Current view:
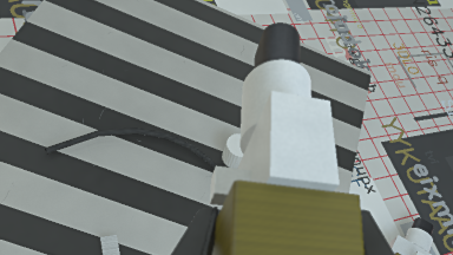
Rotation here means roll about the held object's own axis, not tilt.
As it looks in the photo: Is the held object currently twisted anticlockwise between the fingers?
no
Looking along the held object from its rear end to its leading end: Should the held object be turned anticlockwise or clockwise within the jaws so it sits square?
anticlockwise
